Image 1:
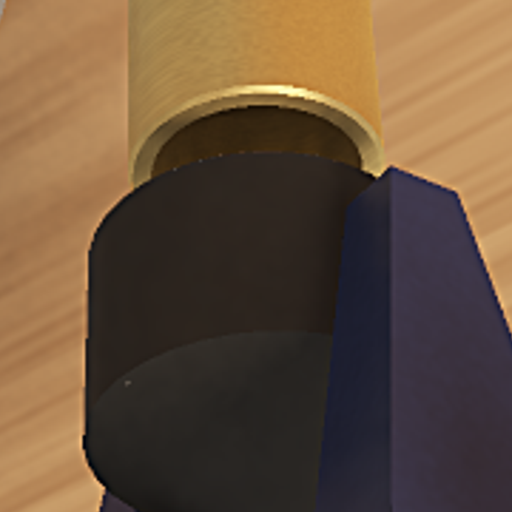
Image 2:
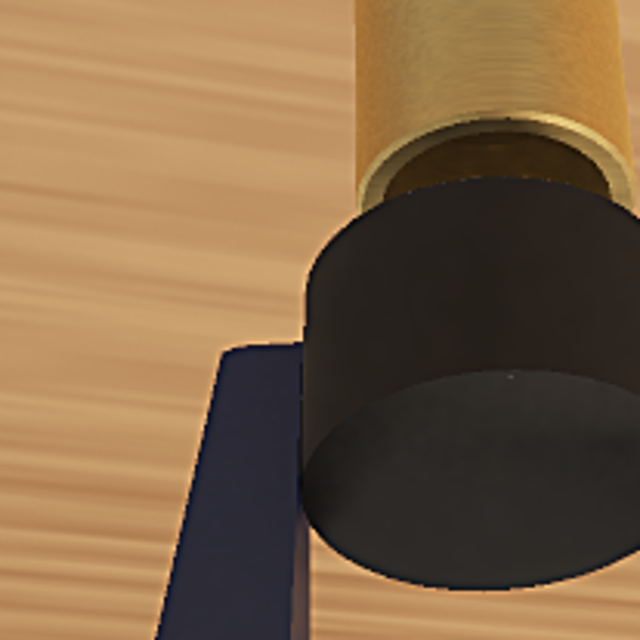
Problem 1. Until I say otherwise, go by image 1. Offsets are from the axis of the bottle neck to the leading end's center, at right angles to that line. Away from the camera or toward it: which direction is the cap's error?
Away from the camera.
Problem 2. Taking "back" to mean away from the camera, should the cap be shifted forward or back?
forward
